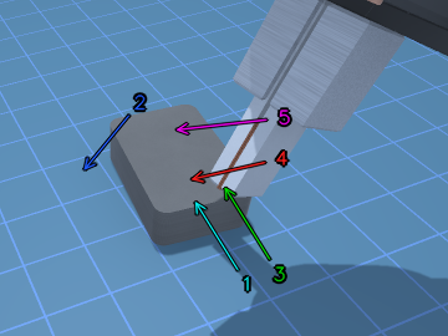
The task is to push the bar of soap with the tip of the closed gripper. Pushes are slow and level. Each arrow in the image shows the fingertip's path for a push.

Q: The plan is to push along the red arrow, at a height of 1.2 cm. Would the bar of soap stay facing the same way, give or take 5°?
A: No
